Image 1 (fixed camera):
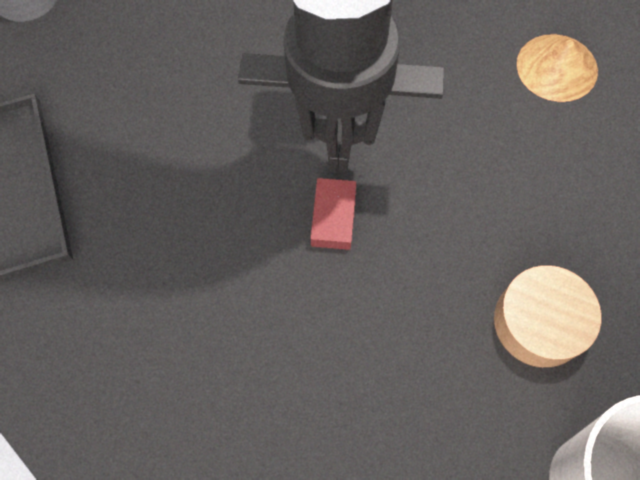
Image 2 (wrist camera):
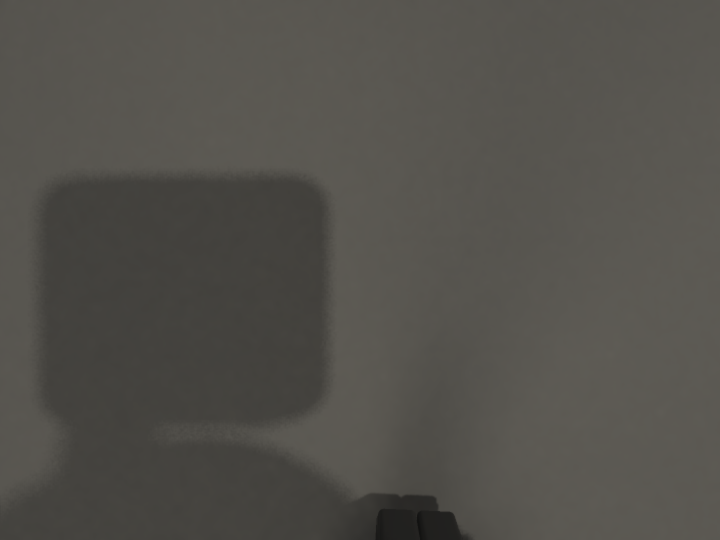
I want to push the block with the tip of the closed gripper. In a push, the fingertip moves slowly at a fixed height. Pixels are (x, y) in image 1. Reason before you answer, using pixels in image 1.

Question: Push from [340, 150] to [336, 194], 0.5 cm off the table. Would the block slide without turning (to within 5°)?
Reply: Center of mass: [333, 213]
The line of the push goes through the center of mass.
That leaves almost no lever to turn it.
Answer: Yes.
